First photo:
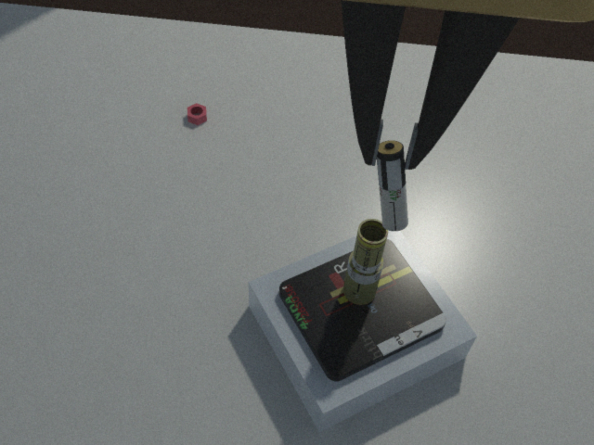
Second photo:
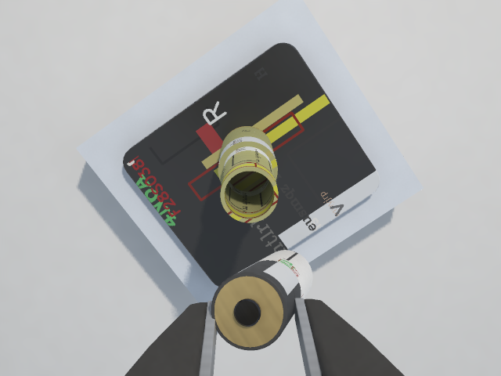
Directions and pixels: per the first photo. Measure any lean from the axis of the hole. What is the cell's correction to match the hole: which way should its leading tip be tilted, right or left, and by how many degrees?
Left, 15 degrees
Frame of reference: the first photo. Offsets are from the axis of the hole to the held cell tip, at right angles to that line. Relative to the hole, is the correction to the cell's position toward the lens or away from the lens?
Away from the lens
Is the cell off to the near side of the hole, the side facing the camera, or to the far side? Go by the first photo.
near
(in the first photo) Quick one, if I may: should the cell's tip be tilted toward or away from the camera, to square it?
Away
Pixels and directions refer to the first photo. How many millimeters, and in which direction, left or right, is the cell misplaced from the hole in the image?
11.4 mm, right
